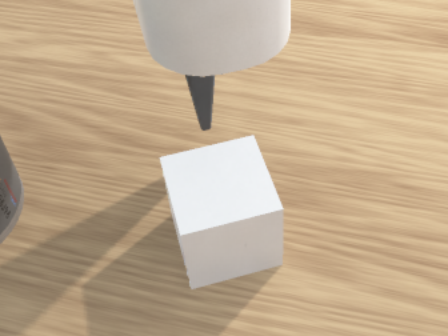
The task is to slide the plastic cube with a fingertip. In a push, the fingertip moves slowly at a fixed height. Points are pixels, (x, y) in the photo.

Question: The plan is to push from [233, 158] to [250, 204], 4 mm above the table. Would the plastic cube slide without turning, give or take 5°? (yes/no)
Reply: no
